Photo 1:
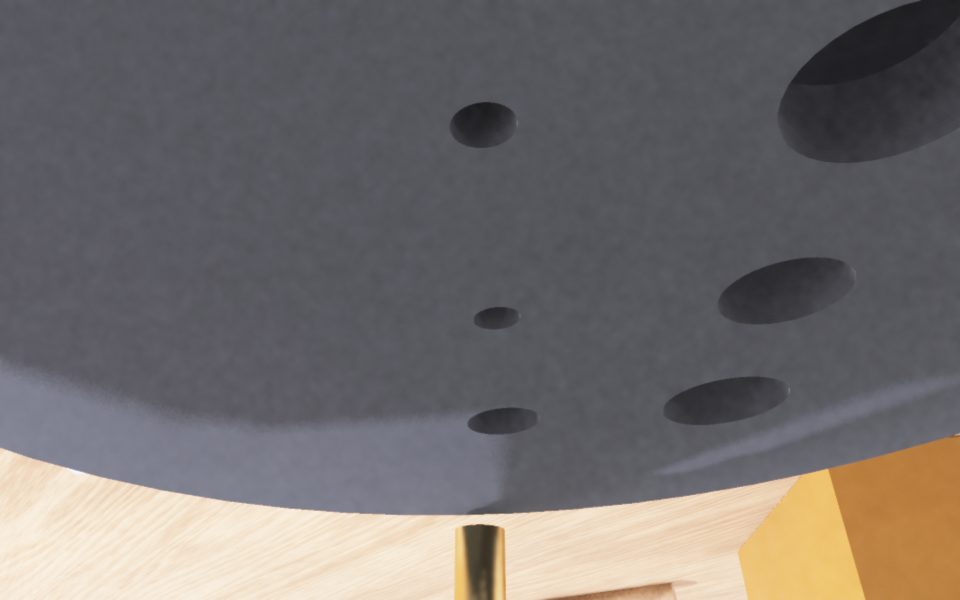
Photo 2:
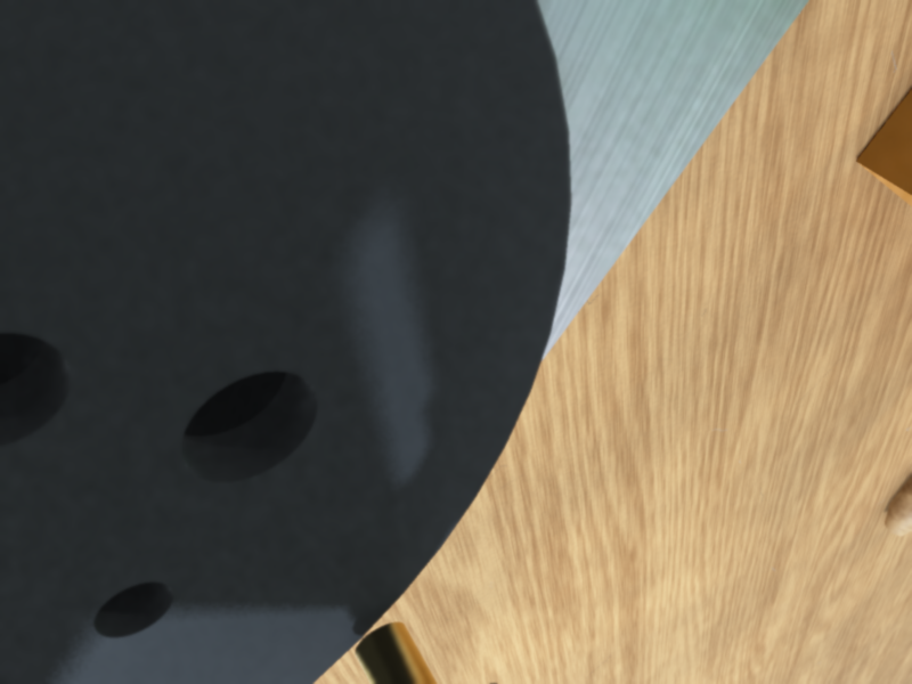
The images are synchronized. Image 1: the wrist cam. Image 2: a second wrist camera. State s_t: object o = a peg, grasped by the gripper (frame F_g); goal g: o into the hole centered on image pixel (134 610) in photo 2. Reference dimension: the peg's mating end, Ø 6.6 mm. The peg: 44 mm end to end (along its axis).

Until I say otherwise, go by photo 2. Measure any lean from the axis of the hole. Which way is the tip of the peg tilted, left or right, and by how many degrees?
Right, 3.4 degrees

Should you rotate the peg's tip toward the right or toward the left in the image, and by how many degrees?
Toward the left, 3.4°

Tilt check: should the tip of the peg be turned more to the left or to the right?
left

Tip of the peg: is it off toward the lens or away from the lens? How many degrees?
Toward the lens, 2.5°

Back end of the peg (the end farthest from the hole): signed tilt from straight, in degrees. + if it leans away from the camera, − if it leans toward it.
2.5°

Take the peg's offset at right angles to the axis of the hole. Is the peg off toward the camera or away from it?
away

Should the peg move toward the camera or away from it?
toward

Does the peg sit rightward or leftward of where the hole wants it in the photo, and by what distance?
Rightward, 19.8 mm

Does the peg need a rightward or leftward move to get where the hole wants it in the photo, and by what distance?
Leftward, 19.8 mm
